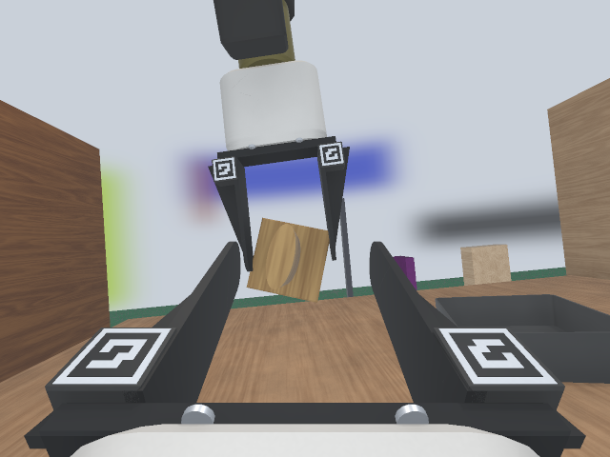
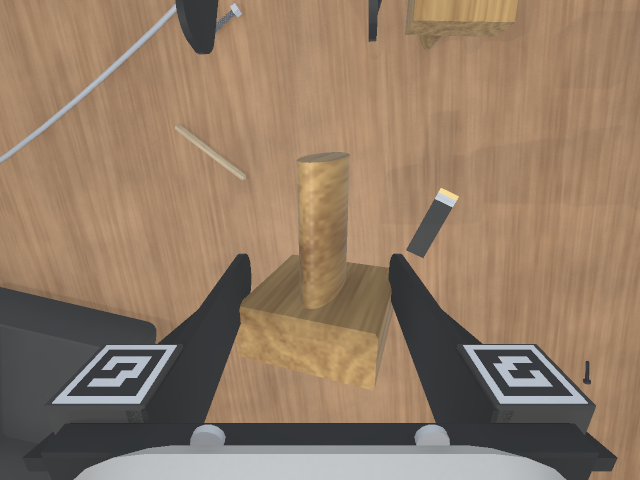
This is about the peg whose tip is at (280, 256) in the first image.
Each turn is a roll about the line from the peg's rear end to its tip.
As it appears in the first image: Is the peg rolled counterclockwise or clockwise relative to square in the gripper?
clockwise
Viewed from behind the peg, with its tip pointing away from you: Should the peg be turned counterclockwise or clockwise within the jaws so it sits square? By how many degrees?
19.0° clockwise
